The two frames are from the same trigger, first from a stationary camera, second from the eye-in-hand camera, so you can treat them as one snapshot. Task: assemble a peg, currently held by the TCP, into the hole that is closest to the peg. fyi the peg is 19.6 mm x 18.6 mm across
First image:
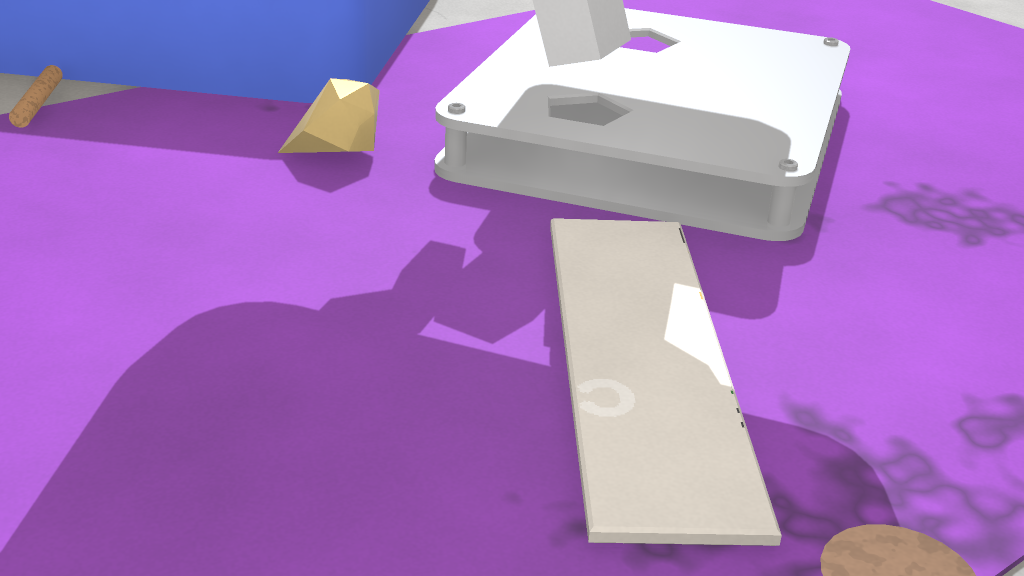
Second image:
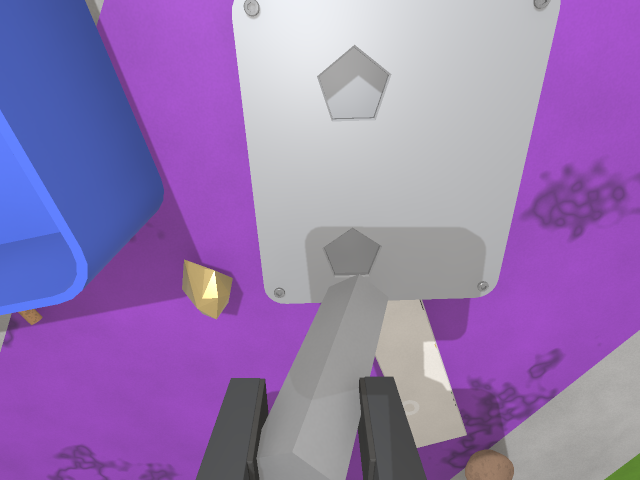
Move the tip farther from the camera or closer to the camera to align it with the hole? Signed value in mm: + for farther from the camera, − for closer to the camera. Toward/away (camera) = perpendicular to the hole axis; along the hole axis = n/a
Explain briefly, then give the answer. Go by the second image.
The second image: tip at [357, 299], hole at [352, 255]
The first image: tip at [585, 50], hole at [586, 107]
Let g be the gap along the axis, d the offset away from the second image's camera, and s the offset to the right in the second image
s ≈ -0.5 mm
In the second image it looks 14.4 mm out along the axis: 0.5 g + 0.87 d = 14.4
In the first image it looks 12.6 mm out along the axis: 0.93 g - 0.36 d - 0.03 s = 12.6
Solving: g = 16.3 mm, d = 7.2 mm
So: -7.2

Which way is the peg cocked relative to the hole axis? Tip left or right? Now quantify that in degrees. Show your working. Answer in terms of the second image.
Tip at [357, 299]
50 mm back along its center line: [310, 437]
If it were straight, that would be at [380, 440]
The difference has a component of 70.2 px left
At about 4.66 px/mm, that's 70.2 / 4.66 = 15.1 mm
Its tail end leans asin(15.1 / 50) = 18° that way, so its tip points right
So: right, 18°
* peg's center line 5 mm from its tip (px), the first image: [580, 28]
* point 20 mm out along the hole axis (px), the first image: [593, 24]
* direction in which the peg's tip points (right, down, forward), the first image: [0.25, 0.87, 0.42]
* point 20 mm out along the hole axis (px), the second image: [357, 287]
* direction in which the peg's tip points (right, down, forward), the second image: [0.28, -0.49, 0.83]
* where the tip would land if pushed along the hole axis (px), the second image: [353, 273]
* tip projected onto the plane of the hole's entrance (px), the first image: [580, 119]

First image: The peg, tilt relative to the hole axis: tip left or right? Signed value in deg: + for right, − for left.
17

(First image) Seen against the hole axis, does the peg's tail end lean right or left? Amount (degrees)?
left, 17°
